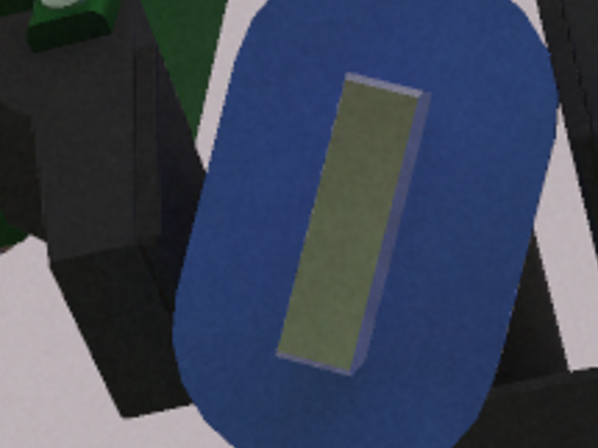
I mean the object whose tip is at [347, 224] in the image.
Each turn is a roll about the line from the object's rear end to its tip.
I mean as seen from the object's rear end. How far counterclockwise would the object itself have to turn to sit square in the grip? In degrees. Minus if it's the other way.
-27
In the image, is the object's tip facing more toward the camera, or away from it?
toward
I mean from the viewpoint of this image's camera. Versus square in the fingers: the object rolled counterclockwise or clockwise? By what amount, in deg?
27° clockwise
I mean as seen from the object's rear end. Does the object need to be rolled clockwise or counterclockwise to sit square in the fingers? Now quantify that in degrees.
27° clockwise
